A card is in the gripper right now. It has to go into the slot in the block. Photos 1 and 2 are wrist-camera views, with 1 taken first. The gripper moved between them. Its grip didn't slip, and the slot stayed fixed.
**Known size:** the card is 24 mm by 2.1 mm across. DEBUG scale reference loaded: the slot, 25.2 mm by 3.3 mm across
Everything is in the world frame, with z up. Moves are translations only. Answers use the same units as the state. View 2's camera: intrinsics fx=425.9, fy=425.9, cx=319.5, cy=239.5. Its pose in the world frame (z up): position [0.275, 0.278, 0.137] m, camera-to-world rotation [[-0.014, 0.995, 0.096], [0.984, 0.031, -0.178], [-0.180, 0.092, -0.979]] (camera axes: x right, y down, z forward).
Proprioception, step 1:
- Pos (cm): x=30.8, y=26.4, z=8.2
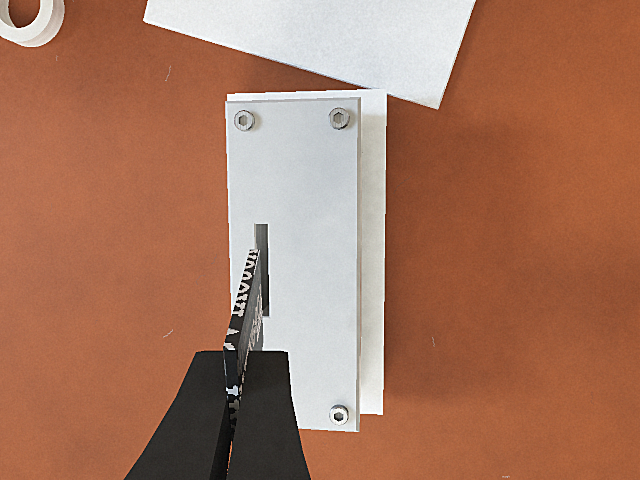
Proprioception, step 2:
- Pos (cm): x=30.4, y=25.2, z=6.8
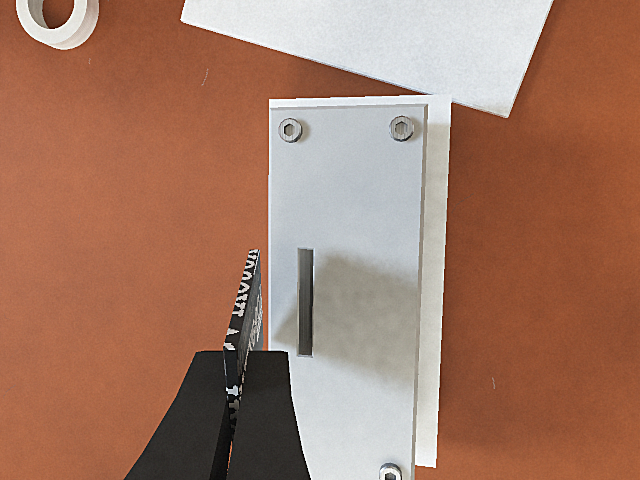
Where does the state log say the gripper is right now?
x=30.4, y=25.2, z=6.8
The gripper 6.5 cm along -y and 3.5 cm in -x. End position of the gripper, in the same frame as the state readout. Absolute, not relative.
x=26.9, y=18.7, z=6.8
